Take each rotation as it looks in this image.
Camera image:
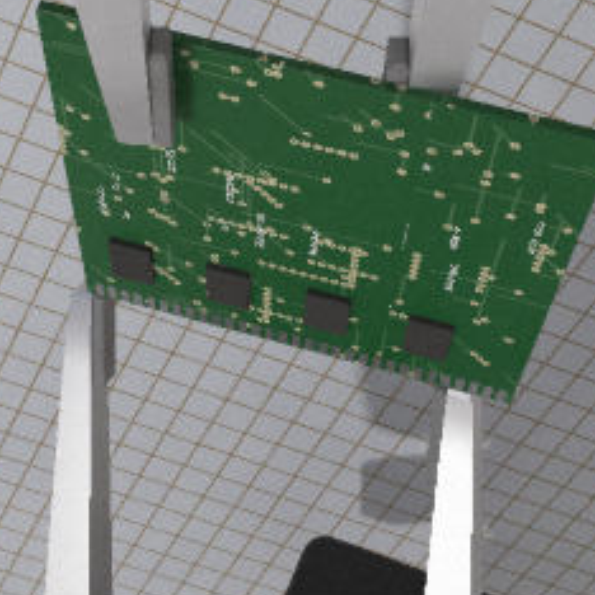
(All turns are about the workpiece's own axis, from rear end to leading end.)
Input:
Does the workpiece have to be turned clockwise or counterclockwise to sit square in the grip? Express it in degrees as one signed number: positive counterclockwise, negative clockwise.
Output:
13

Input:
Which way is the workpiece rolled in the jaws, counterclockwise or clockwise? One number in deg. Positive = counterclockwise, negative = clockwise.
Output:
-13
